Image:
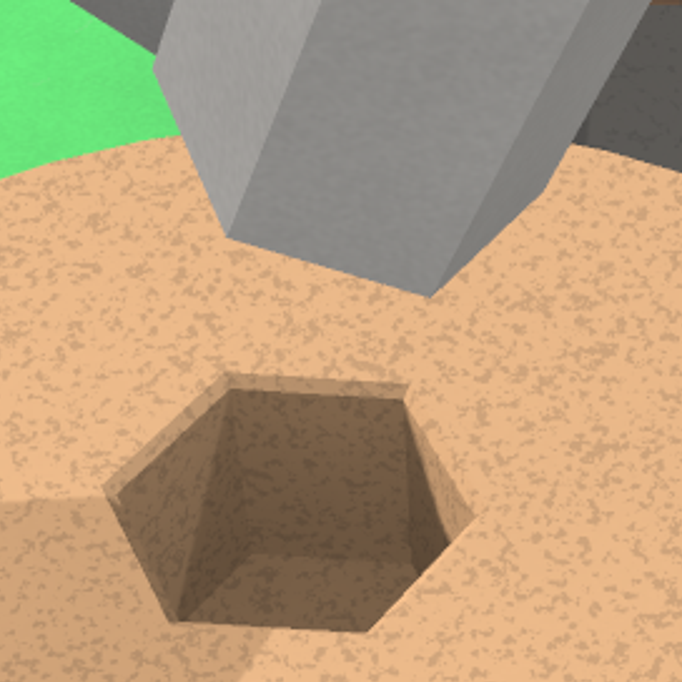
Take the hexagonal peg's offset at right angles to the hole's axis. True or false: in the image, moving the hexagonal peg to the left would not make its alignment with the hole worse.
True

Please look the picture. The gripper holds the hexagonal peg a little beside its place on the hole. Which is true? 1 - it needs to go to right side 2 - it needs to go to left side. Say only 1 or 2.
2

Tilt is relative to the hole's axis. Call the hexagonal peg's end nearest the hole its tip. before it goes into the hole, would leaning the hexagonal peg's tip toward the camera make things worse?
no

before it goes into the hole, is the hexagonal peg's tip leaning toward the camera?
no

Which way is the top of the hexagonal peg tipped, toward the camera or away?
toward

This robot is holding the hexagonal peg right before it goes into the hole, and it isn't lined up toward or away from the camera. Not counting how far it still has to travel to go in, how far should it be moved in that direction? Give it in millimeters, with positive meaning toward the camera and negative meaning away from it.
+2.4 mm

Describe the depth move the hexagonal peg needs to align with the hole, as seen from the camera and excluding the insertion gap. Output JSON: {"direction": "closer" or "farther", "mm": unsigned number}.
{"direction": "closer", "mm": 2.4}

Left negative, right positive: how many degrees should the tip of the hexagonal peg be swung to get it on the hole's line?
18°

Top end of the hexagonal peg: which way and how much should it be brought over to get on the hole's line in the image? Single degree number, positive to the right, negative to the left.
-18°
